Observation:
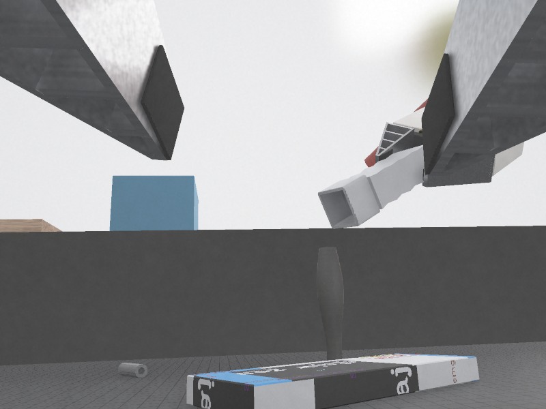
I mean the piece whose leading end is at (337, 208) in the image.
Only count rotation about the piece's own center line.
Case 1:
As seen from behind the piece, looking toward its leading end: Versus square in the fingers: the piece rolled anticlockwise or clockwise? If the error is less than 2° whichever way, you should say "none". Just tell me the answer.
Clockwise
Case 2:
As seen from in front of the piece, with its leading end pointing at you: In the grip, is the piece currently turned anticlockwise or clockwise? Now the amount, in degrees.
Anticlockwise, 27.2°
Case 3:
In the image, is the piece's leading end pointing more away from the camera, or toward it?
Toward
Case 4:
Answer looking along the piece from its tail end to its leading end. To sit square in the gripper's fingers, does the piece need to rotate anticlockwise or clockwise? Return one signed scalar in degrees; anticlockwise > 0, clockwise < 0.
+27.2
